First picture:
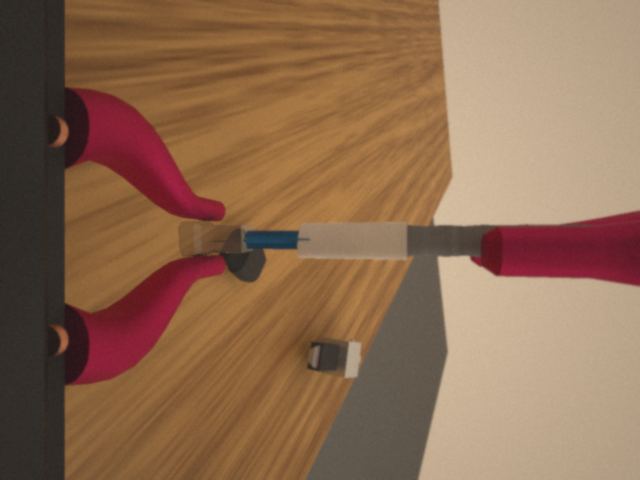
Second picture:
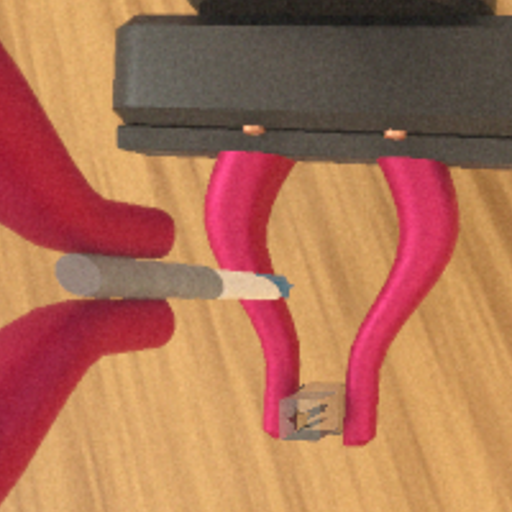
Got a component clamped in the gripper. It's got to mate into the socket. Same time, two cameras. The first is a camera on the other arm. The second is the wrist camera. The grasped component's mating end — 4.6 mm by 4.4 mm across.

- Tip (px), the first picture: [248, 239]
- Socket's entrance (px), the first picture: [247, 238]
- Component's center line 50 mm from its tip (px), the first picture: [457, 240]
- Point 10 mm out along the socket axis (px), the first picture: [274, 238]
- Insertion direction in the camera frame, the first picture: [-0.98, 0.00, 0.22]
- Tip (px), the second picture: [284, 287]
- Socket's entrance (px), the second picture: [299, 420]
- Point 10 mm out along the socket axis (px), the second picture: [284, 427]
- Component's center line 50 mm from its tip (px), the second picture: [173, 280]
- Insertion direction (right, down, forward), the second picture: [0.20, 0.00, 0.98]
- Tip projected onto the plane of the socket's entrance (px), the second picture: [305, 287]
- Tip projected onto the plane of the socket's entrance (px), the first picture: [198, 239]

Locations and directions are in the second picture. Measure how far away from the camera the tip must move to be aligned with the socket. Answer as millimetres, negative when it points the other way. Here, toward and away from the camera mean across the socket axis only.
8.6

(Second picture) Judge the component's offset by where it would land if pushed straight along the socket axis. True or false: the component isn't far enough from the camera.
True

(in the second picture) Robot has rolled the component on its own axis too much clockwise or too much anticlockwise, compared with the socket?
clockwise

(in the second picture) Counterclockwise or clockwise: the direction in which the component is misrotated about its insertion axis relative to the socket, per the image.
clockwise

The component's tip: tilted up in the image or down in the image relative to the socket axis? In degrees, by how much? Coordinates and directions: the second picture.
Down, 1°

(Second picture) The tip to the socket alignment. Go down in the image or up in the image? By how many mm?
Down, 28.8 mm

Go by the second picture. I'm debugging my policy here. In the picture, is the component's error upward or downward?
Upward
